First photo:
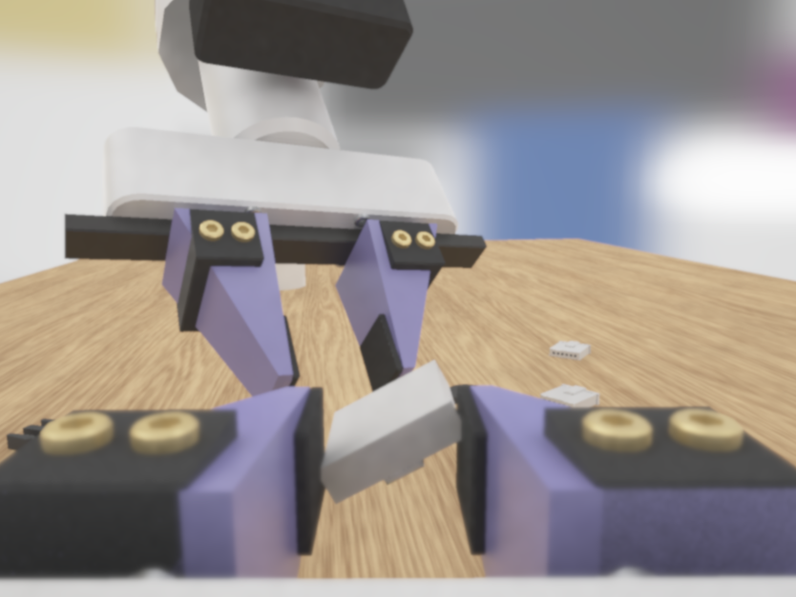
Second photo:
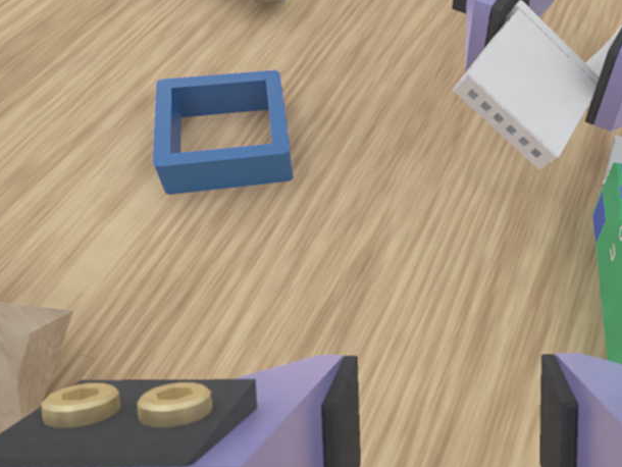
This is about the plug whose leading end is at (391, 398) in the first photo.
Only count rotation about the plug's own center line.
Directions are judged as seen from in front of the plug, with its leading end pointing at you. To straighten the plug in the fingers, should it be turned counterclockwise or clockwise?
Counterclockwise
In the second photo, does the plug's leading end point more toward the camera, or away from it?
Toward
